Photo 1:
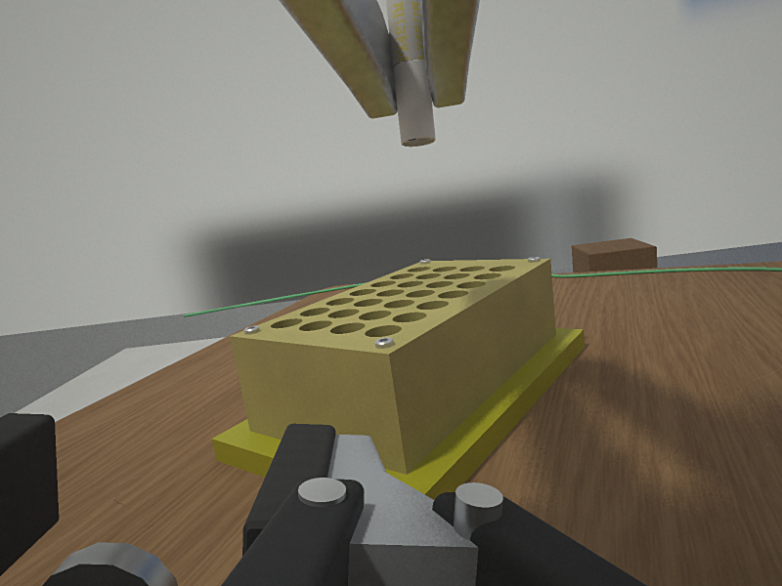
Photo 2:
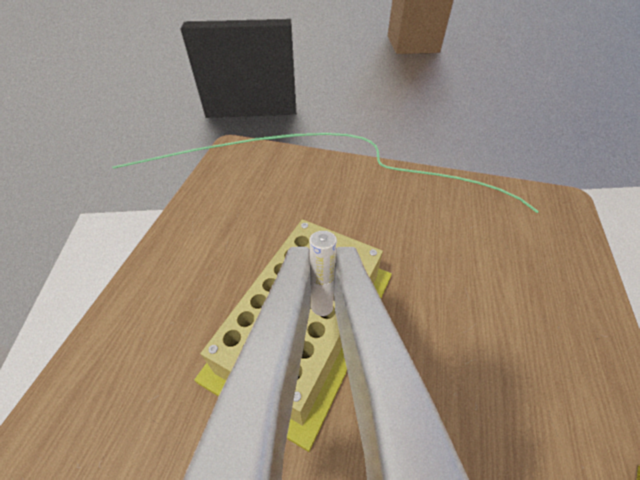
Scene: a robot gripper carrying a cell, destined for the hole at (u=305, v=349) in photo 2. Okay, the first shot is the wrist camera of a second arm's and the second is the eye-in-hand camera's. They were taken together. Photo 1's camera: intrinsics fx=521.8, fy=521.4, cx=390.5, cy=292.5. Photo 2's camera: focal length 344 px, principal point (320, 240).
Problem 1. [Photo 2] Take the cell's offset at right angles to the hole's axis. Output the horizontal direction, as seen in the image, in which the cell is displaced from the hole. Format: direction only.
right

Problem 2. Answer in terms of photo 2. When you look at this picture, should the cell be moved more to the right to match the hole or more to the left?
left

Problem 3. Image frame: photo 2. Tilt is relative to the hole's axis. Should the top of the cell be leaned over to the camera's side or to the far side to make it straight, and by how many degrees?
To the camera's side, 8 degrees.

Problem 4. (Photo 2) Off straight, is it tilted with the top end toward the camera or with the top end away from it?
Top away

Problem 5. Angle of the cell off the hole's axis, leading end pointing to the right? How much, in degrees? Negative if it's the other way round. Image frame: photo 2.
-1

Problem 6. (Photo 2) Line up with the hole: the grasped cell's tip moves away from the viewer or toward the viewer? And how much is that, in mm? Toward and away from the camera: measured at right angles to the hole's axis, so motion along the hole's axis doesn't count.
away, 1.1 mm
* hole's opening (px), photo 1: (409, 317)
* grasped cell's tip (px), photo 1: (418, 143)
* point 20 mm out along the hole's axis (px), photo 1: (401, 257)
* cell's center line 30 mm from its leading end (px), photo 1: (407, 40)
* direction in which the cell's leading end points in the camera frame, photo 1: [0.11, 0.99, 0.07]
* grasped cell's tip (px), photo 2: (322, 307)
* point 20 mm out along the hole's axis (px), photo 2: (303, 335)
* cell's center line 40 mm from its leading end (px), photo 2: (322, 246)
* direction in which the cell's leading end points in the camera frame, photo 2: [0.00, 0.74, 0.67]
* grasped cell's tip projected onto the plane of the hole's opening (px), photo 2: (321, 350)
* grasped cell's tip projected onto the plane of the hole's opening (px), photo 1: (439, 314)
